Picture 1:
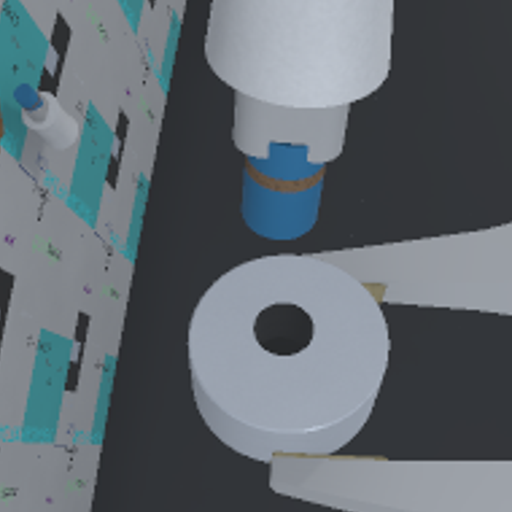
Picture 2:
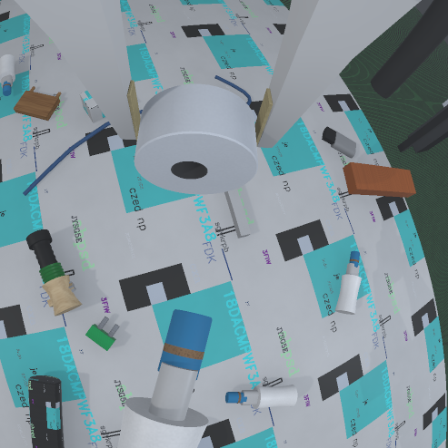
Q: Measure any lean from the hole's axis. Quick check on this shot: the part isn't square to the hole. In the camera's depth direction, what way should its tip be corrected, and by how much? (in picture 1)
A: Away from the camera, 10°
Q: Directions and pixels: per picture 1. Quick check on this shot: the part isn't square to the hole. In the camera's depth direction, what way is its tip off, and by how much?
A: Toward the camera, 10°
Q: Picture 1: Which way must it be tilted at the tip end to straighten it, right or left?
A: right
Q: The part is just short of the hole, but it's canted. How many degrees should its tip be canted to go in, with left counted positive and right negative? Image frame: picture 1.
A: -2°
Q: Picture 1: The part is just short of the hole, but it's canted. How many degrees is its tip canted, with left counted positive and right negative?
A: +2°
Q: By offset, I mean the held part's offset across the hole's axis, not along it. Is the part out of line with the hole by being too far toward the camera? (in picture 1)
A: Yes
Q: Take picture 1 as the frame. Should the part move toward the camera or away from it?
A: away
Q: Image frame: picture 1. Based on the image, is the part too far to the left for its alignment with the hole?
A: Yes
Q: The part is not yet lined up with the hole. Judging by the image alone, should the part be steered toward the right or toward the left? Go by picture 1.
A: Toward the right
